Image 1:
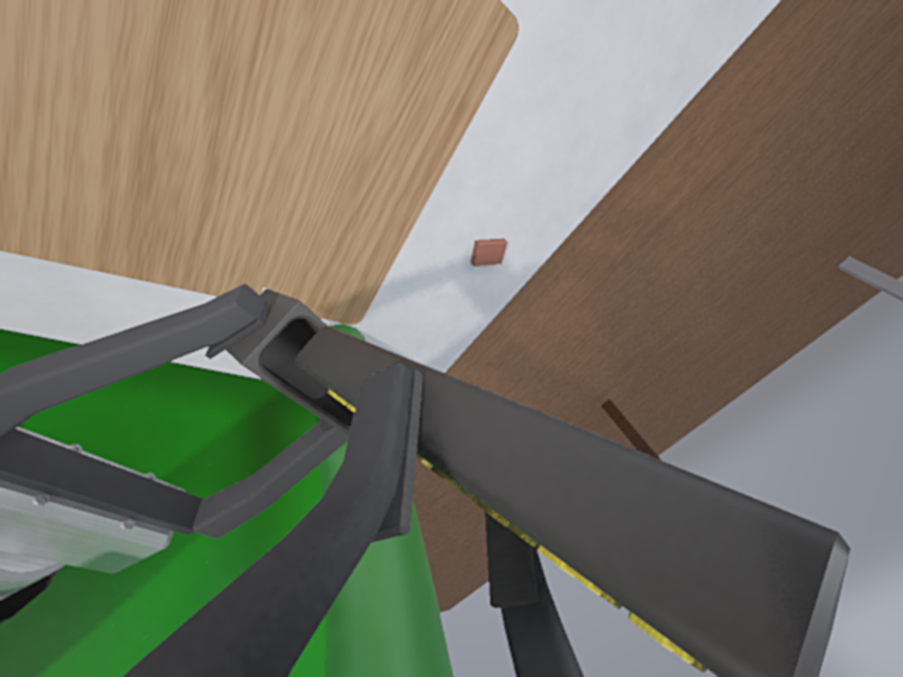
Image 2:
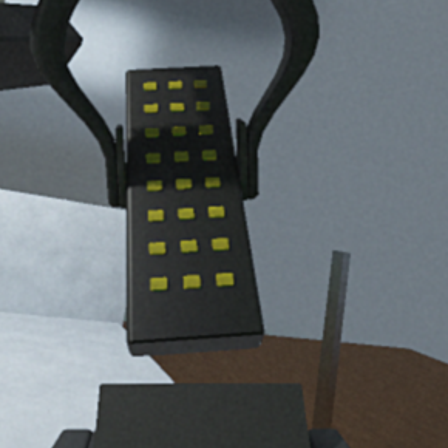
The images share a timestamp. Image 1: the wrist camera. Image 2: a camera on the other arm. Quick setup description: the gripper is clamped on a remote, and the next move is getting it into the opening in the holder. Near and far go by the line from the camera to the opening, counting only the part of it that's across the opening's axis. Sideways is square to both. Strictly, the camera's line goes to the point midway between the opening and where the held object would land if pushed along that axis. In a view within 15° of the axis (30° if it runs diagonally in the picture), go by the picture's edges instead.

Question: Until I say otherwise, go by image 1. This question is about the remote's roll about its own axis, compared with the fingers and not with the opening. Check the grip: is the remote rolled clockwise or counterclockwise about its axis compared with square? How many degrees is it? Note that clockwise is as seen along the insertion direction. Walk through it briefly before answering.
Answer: Across its tip, its midline runs from (342, 395) to (368, 363)
Square in the fingers, that would run from (342, 395) to (368, 363)
So it's rolled about 0°
Answer: 0 degrees
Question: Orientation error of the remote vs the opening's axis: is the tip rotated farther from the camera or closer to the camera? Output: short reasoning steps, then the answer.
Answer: If it were straight, the remote would be seen about 34° from end-on
It's seen about 30° from end-on
Its rear end leans 34 - 30 = 4° closer to the camera, so its tip points farther from the camera
Answer: Farther
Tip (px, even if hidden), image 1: (355, 379)
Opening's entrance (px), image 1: (330, 377)
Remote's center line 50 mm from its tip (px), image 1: (449, 435)
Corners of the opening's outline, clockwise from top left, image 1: (300, 312), (388, 387), (354, 431), (254, 363)
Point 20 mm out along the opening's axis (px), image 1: (357, 395)
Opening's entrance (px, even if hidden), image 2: (199, 395)
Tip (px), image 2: (196, 346)
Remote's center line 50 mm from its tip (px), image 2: (184, 202)
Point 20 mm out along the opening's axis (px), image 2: (197, 322)
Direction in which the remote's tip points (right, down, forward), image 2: [0.07, 0.78, -0.62]
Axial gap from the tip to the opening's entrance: 14.3 mm
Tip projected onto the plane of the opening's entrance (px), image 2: (196, 398)
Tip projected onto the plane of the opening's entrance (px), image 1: (335, 367)
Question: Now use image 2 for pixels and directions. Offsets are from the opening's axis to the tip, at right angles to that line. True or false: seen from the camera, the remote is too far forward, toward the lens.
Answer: False
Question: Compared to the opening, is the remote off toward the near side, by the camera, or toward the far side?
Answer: Toward the far side, 3.7 mm.
